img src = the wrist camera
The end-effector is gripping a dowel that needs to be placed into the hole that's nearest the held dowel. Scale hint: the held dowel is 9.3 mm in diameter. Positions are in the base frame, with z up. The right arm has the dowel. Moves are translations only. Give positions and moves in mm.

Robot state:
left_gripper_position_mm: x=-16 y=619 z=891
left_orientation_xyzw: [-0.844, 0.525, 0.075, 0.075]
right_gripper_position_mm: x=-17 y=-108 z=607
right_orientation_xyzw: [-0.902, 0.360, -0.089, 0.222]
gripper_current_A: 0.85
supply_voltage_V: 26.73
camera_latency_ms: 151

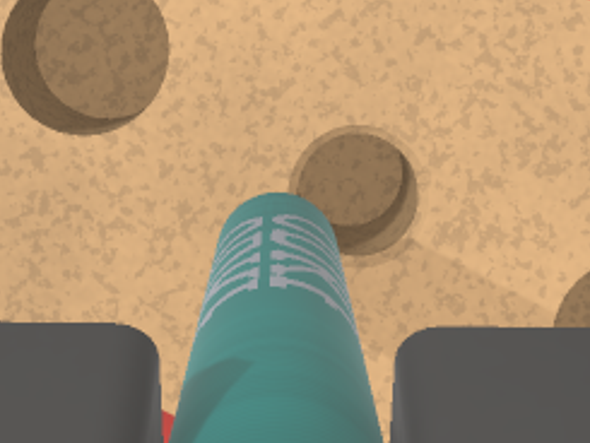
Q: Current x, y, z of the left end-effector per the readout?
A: x=-16 y=619 z=891
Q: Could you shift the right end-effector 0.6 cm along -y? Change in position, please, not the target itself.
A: x=0 y=-6 z=0
